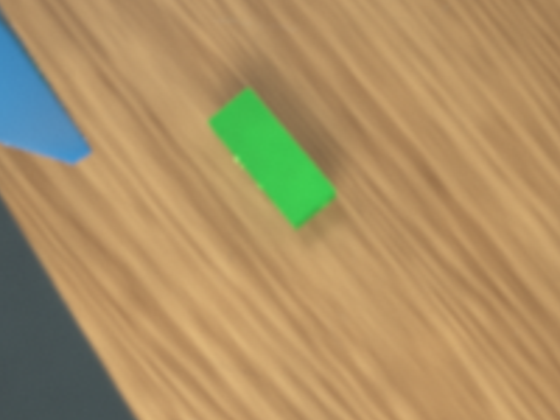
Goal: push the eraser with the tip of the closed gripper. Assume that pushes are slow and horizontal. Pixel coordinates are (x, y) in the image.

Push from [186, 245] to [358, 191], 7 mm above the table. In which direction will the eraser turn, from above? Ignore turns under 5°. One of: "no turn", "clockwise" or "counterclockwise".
counterclockwise
